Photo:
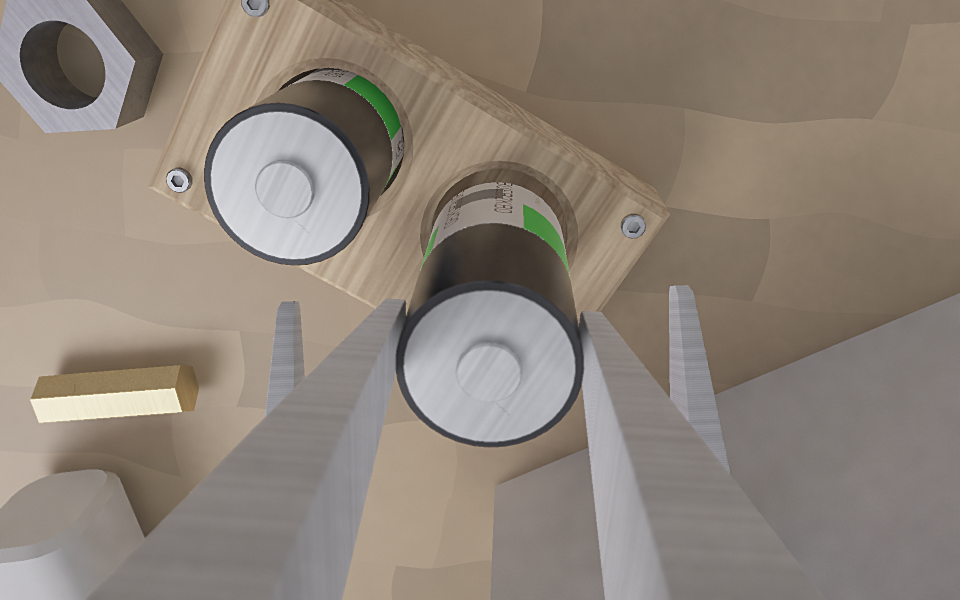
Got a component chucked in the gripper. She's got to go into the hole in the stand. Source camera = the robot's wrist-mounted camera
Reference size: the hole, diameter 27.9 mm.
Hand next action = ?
It's lined up and straight, so guide it straight in.
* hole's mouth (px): [498, 238]
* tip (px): [496, 246]
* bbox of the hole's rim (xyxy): [430, 171, 567, 301]
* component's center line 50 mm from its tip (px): [489, 369]
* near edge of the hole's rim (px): [502, 171]
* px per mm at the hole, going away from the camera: 4.7
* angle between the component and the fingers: 0°
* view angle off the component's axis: 20°
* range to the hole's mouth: 15.7 cm
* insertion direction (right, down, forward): [0.04, -0.40, 0.92]
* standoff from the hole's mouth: 4.8 mm
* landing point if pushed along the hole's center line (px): [497, 238]
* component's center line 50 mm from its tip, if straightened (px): [489, 369]
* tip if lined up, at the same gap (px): [498, 246]
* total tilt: 0°
